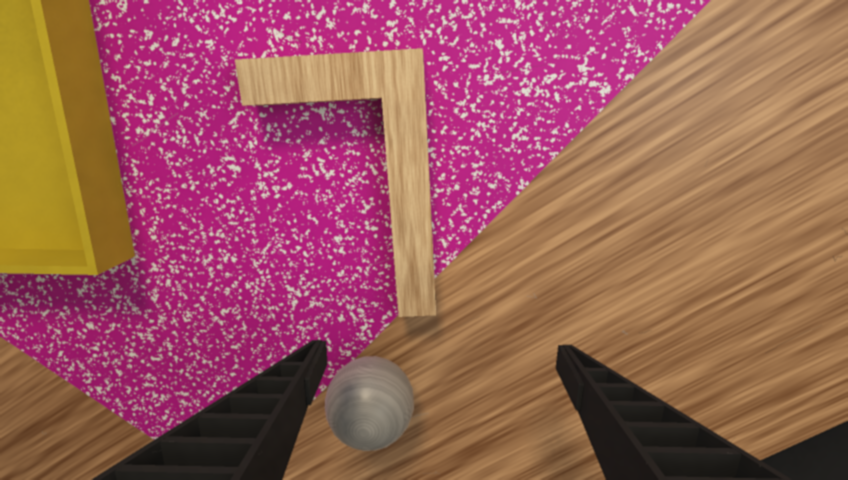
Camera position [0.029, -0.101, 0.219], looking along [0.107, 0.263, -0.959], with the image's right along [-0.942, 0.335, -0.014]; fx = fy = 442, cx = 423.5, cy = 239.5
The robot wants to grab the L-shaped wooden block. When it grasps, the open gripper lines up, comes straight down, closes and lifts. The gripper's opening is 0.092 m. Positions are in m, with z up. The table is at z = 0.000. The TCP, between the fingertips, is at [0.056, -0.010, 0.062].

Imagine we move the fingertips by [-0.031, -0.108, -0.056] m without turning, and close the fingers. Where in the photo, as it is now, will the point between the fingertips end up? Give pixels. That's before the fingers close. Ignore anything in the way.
[425, 67]

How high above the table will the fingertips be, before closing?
0.006 m

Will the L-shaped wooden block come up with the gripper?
No.

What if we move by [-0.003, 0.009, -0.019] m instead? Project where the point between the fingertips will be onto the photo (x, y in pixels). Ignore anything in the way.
[452, 346]

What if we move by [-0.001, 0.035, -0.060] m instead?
[460, 347]

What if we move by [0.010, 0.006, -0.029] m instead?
[424, 337]

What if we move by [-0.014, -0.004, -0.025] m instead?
[467, 307]
